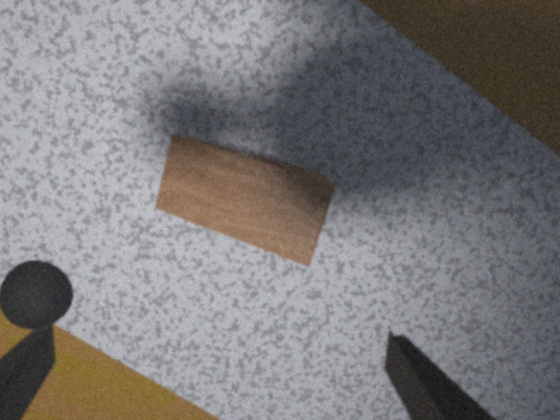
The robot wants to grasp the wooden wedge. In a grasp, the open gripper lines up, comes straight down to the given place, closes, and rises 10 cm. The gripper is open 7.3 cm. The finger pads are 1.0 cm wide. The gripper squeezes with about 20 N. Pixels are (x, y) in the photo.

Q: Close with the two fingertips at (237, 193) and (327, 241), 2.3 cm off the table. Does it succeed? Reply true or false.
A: false
